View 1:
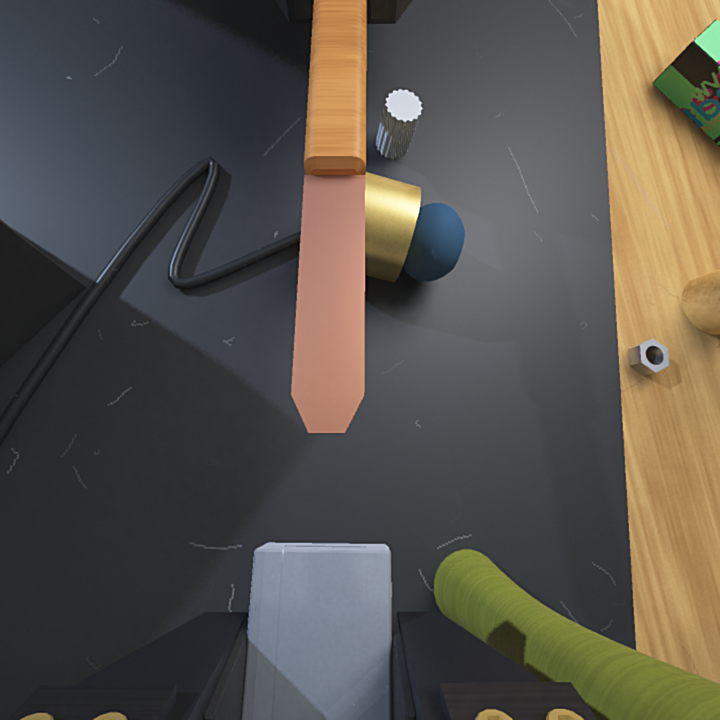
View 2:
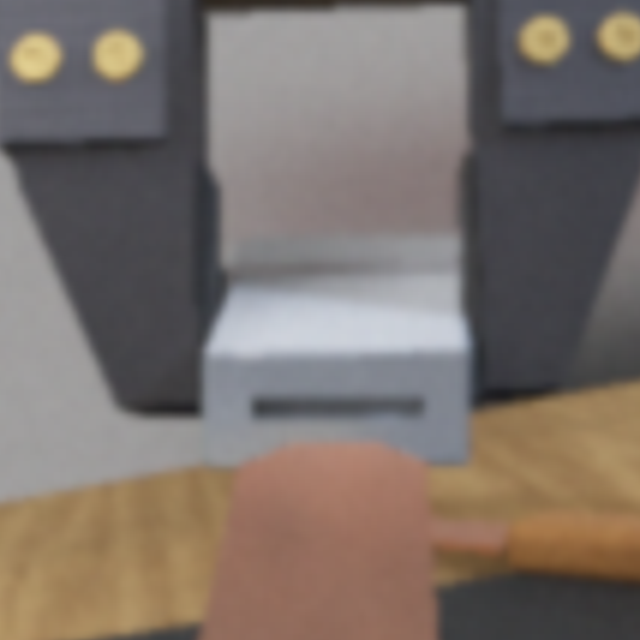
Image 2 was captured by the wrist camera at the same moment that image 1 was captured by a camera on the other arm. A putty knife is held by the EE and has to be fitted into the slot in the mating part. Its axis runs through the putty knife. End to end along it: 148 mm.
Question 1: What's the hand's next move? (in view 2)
Shift the putty knife 2 mm down in the image. Then guide it straight in.

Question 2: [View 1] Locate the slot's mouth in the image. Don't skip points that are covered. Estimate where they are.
(324, 546)

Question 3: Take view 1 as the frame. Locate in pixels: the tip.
(326, 433)

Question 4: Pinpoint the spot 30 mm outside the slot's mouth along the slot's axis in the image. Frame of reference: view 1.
(330, 395)

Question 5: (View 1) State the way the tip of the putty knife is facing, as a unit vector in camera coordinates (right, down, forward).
[-0.01, 0.95, -0.31]

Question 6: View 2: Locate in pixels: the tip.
(334, 447)

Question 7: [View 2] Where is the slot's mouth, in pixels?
(337, 409)

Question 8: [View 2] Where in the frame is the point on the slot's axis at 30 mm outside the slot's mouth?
(328, 494)

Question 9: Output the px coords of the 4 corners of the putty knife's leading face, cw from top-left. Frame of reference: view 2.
(291, 444), (378, 442), (378, 450), (291, 452)

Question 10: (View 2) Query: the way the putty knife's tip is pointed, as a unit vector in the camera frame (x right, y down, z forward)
[-0.07, 0.02, 1.00]

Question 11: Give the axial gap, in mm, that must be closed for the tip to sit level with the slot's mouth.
22 mm

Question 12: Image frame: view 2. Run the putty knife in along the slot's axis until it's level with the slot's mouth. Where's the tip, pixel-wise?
(340, 390)

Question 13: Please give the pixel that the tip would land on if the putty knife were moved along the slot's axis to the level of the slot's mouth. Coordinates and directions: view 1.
(322, 547)

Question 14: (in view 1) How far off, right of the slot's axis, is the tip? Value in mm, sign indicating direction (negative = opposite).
0
